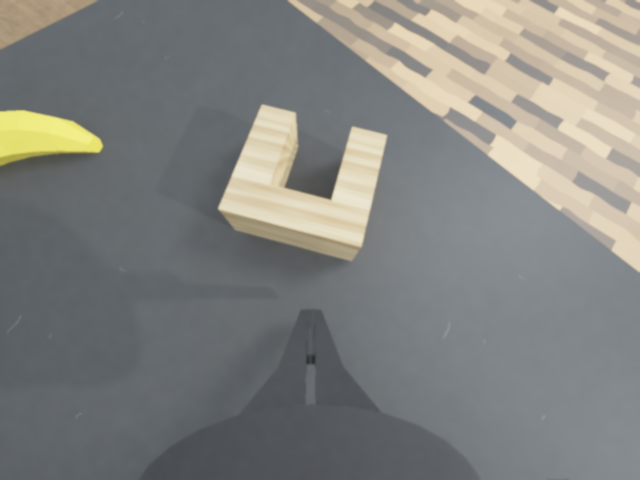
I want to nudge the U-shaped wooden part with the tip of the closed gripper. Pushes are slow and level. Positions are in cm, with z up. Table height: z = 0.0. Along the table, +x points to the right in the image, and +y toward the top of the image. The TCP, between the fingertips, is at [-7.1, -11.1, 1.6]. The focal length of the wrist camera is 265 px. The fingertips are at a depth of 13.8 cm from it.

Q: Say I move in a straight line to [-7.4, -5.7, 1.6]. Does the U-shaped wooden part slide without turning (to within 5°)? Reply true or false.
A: true
